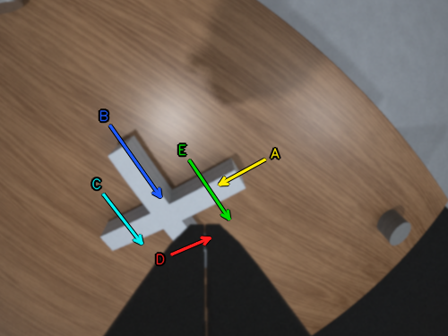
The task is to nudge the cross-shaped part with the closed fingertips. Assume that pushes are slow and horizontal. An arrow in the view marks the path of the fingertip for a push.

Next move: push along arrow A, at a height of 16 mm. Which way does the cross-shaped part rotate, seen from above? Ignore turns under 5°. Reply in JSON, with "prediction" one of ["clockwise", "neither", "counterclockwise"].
{"prediction": "neither"}

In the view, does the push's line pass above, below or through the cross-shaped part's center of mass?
Through it

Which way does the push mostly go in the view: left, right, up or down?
left
